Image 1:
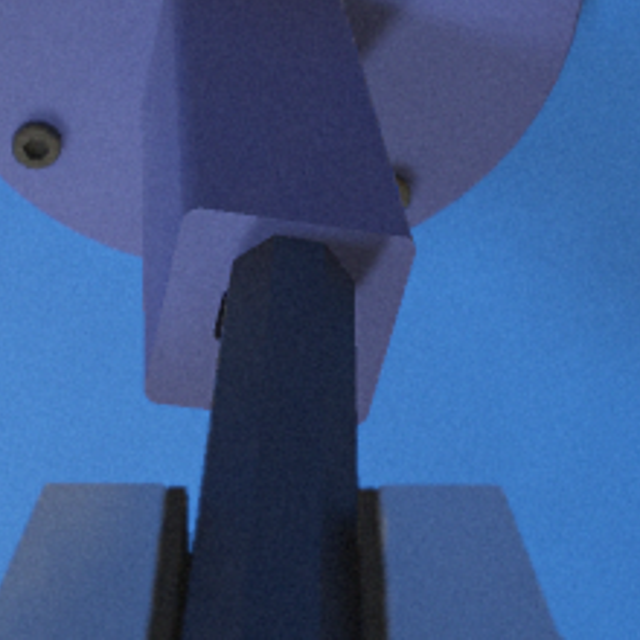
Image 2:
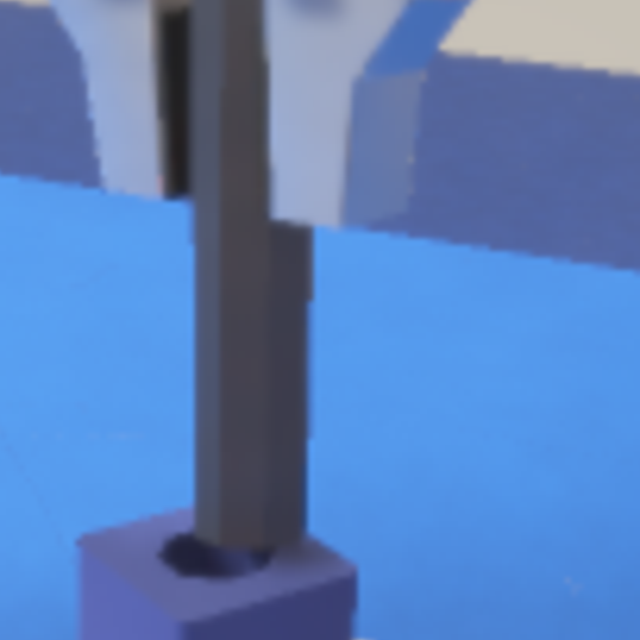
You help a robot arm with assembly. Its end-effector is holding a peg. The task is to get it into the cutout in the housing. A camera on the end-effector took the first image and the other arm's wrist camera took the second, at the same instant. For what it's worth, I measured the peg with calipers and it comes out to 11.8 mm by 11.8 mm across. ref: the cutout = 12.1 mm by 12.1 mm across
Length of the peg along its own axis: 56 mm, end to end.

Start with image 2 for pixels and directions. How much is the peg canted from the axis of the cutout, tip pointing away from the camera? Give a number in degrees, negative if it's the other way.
-9
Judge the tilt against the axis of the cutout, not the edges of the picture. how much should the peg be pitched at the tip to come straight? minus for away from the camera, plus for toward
-9°
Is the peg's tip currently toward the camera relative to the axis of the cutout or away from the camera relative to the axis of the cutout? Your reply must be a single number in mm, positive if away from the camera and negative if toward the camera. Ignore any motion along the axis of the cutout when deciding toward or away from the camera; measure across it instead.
2.5
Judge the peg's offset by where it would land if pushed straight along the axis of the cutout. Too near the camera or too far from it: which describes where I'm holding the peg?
Too far from it.
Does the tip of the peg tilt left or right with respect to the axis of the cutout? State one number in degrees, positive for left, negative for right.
-1
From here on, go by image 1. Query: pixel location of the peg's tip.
[289, 292]
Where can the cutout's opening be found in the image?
[278, 321]
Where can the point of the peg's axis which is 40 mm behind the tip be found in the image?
[272, 575]
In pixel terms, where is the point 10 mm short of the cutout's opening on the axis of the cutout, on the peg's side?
[287, 388]
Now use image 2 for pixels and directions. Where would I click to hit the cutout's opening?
[216, 553]
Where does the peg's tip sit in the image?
[250, 532]
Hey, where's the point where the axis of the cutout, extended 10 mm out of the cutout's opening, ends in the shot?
[217, 468]
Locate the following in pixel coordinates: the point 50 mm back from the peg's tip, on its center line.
[255, 48]
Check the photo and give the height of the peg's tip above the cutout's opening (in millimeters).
1.4 mm
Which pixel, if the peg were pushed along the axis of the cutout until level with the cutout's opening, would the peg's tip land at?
[250, 543]
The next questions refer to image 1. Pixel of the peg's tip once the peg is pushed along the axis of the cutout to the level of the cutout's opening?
[287, 284]
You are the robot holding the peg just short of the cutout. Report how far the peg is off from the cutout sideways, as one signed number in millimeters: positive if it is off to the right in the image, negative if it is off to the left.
+1.4 mm
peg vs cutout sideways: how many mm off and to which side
1.4 mm, right
